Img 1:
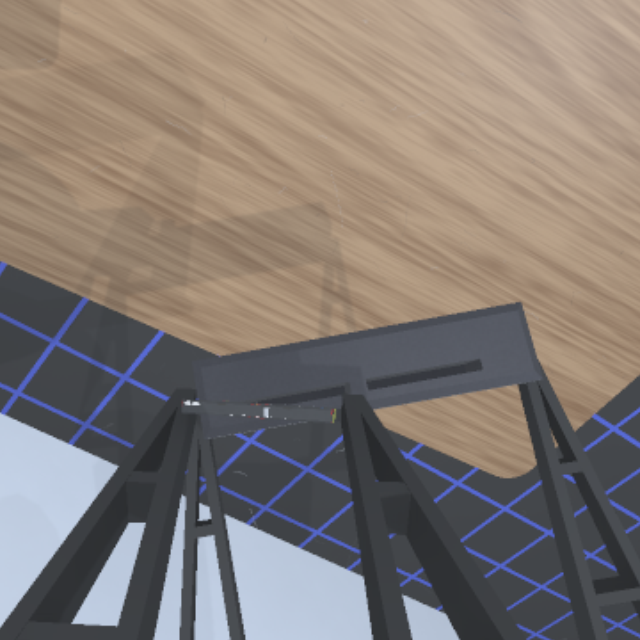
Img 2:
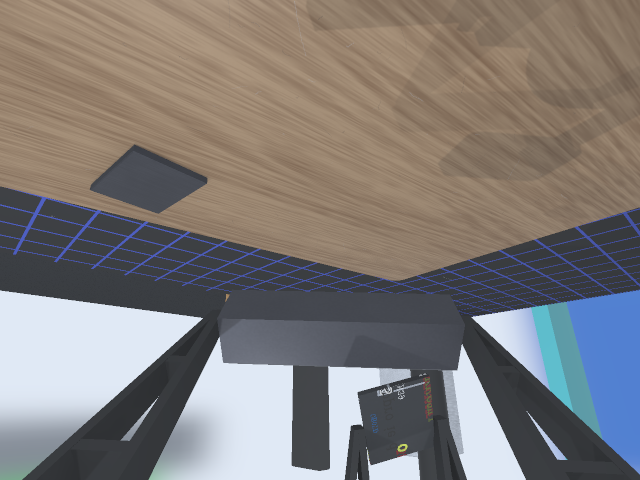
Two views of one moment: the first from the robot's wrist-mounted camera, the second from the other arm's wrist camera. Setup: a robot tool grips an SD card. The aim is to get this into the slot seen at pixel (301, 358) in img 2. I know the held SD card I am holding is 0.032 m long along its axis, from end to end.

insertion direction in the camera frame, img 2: [-0.01, -0.92, -0.39]
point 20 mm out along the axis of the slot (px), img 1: x=446, y=365

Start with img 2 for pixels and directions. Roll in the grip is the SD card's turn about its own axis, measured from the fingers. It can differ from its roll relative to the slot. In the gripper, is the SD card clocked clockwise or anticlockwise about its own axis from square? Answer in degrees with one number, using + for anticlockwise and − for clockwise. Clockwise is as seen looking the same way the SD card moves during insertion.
-2
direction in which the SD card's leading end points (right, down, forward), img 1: [0.23, 0.20, 0.95]
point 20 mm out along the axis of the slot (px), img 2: x=303, y=404
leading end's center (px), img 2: x=393, y=384
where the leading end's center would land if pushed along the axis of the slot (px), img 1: x=286, y=411
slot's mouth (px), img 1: x=424, y=374
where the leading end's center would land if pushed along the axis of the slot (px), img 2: x=395, y=367

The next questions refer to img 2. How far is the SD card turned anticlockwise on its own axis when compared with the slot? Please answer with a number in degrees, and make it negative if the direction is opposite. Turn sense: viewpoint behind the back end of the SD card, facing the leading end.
-14

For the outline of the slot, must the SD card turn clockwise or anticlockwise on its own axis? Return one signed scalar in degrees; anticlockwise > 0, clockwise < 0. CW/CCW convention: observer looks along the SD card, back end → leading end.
14
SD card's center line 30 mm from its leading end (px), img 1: x=257, y=410
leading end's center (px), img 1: x=286, y=410
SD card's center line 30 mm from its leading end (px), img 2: x=401, y=449
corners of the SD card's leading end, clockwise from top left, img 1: x=229, y=401, x=347, y=408, x=346, y=419, x=228, y=411

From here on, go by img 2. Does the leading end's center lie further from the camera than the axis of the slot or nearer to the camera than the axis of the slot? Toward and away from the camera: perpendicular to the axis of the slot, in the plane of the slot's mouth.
nearer

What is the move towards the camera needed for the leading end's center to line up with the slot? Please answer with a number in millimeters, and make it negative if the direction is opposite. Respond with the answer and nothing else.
-2

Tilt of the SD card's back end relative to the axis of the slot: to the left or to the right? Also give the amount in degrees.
right, 9 degrees

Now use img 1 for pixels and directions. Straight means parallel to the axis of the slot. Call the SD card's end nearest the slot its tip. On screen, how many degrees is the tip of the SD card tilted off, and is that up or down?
2°, up

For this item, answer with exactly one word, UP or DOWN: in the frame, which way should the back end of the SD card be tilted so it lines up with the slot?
UP

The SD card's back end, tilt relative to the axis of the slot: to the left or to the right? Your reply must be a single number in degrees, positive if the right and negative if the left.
-9

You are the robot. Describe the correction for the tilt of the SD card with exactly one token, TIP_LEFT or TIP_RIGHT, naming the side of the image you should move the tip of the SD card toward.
TIP_LEFT
